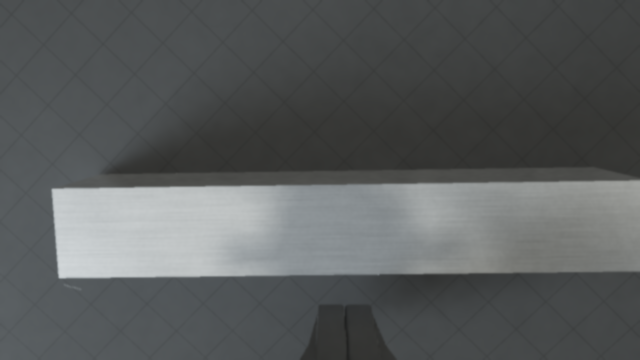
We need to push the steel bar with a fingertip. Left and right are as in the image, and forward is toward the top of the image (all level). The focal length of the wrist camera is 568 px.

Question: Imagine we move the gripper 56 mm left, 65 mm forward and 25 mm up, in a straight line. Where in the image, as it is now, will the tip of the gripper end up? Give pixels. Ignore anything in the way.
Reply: (92, 84)

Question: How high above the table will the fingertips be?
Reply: 36 mm

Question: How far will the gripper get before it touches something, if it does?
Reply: About 19 mm

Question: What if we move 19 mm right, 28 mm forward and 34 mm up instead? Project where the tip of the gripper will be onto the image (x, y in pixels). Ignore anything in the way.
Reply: (439, 261)
